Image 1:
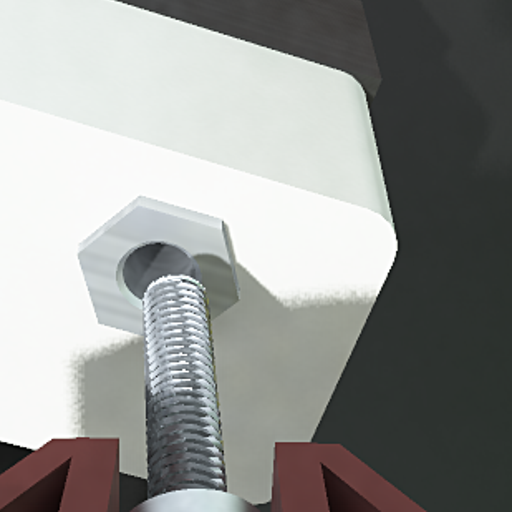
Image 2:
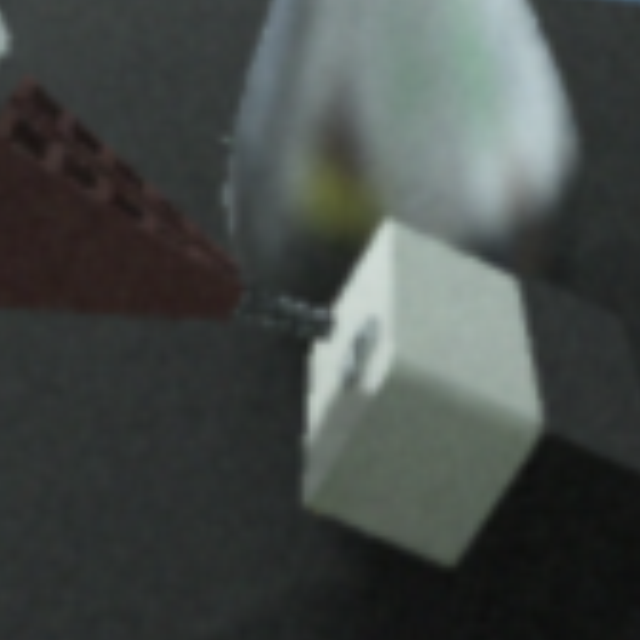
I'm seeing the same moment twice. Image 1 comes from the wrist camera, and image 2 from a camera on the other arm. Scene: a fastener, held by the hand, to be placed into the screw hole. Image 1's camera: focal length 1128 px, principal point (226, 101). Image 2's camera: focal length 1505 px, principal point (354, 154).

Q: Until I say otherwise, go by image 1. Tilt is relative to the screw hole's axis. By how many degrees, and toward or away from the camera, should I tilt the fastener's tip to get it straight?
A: 5 degrees, away from the camera.
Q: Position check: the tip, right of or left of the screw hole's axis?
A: right
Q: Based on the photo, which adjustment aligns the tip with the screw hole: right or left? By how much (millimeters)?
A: left, 2 mm
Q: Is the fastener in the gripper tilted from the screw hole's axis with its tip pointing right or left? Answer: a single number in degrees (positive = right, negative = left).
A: -6
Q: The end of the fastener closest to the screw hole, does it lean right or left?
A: It leans left.
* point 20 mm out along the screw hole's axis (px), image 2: (267, 311)
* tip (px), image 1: (175, 298)
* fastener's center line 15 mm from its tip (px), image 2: (262, 307)
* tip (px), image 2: (331, 328)
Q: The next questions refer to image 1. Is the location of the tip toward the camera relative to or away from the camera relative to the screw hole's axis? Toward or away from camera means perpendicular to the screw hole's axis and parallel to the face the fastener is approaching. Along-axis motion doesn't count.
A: toward
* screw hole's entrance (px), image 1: (158, 277)
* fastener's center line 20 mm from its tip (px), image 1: (186, 472)
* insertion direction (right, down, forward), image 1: [0.02, -0.42, 0.91]
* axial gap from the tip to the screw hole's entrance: 7 mm
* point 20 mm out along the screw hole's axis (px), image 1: (140, 417)
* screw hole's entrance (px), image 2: (355, 351)
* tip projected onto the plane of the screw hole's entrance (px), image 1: (179, 255)
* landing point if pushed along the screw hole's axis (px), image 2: (362, 342)
